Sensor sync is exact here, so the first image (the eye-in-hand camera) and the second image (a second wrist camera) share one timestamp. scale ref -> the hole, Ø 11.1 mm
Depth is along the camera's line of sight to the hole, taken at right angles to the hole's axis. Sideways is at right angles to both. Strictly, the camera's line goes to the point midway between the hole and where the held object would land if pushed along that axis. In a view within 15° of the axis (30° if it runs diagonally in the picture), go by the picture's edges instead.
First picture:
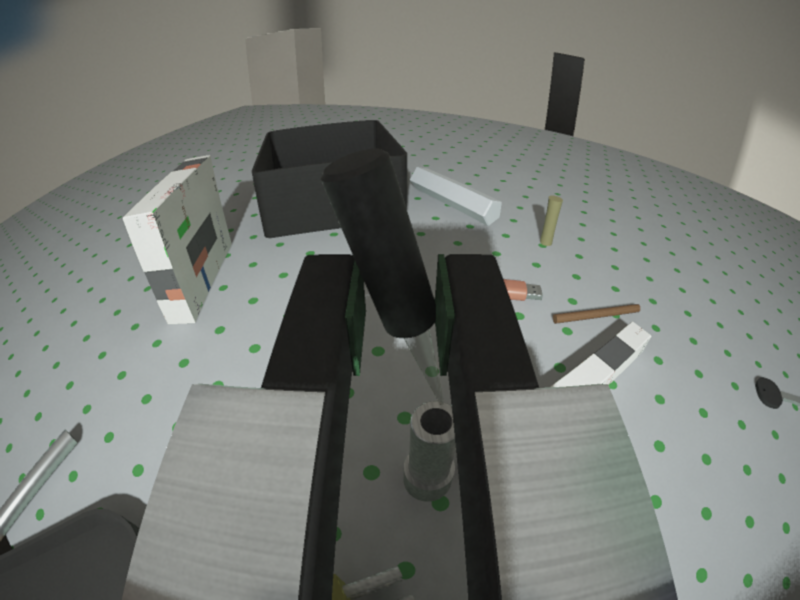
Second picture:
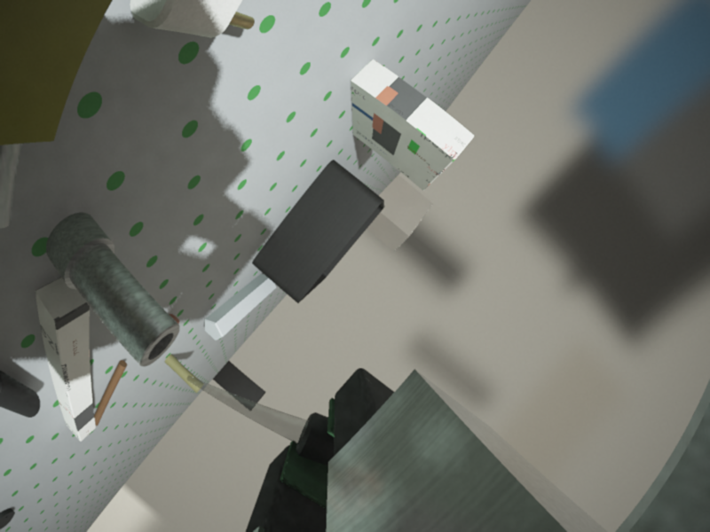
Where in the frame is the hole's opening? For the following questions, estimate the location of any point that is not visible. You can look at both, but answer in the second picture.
(161, 346)

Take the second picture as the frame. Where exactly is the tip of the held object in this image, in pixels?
(187, 377)

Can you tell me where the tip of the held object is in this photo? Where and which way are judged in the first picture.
(441, 403)

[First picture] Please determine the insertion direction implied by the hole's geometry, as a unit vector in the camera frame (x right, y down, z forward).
[0.00, 0.77, 0.64]

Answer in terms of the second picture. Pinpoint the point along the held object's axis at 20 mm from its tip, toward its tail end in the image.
(249, 409)

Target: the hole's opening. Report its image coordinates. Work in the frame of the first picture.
(436, 421)

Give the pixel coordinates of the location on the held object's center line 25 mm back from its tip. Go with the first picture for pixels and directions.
(422, 351)

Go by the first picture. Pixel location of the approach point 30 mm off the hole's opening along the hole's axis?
(444, 364)

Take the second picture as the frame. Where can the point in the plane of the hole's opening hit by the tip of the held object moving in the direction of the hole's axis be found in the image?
(158, 348)

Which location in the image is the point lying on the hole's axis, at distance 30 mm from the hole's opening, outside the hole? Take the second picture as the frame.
(236, 415)

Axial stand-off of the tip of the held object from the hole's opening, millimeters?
12 mm

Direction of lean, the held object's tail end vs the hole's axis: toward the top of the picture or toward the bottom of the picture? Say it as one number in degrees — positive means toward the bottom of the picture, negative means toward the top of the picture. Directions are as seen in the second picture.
-14

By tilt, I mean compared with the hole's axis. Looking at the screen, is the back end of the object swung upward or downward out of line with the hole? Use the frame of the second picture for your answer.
upward

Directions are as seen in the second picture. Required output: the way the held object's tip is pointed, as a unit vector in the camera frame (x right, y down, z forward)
[-0.91, -0.40, -0.03]

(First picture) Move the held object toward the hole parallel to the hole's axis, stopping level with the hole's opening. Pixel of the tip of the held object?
(438, 423)
